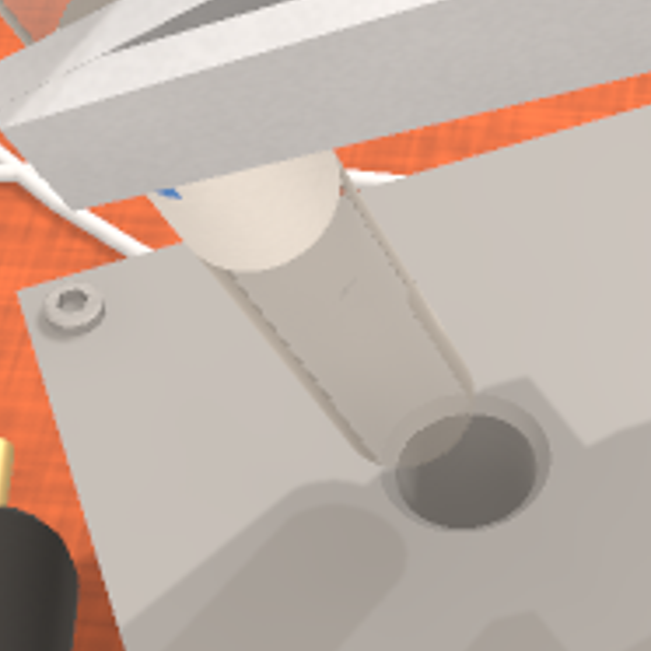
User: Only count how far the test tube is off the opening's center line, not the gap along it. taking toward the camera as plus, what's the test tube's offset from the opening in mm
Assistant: +1.0 mm
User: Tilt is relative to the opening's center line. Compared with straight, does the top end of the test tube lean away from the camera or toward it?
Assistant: toward
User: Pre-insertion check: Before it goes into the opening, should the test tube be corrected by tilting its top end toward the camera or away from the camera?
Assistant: Its top end should be tilted 16° away from the camera.
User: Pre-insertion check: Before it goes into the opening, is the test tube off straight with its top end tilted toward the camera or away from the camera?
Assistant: Its top end is tilted 16° toward the camera.
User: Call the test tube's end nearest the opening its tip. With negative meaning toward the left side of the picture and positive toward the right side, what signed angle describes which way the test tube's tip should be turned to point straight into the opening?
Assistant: -10°
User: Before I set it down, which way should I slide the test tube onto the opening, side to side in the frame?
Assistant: Right
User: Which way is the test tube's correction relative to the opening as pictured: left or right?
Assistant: Right
